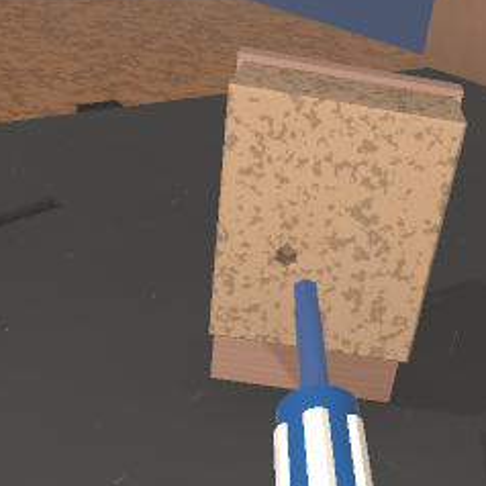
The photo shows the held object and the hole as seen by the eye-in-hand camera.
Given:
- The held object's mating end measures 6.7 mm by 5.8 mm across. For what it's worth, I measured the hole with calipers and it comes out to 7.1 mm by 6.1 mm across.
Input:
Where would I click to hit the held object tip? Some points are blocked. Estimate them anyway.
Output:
(305, 287)
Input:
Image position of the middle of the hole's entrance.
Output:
(286, 257)
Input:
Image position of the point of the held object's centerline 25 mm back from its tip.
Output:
(312, 356)
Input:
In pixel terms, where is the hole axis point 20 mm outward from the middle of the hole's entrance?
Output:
(280, 287)
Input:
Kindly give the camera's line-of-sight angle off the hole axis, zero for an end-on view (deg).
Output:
27 degrees
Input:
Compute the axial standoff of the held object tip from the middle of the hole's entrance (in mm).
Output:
41 mm
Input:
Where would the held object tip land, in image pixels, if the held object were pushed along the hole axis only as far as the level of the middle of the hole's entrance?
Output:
(313, 224)
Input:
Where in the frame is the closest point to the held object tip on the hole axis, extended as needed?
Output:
(273, 324)
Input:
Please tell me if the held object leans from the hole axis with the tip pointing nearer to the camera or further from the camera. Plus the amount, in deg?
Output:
Nearer, 11 degrees
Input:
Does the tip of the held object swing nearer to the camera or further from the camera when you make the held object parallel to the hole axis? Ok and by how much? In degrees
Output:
Further, 11 degrees
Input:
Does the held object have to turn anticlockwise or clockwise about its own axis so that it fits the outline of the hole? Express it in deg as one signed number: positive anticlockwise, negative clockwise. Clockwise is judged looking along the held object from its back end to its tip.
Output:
-7
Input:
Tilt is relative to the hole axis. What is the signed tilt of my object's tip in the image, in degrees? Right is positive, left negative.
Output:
-9°
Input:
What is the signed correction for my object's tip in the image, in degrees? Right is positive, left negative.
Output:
9°
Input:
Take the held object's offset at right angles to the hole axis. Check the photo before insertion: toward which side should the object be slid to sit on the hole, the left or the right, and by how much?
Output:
The left, 7 mm
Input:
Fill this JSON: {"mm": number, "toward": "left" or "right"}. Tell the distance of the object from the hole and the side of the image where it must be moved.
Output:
{"mm": 7, "toward": "left"}
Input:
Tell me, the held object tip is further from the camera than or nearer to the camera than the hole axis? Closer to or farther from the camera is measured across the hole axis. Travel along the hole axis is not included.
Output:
Nearer
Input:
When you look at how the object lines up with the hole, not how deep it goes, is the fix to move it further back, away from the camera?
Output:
Yes
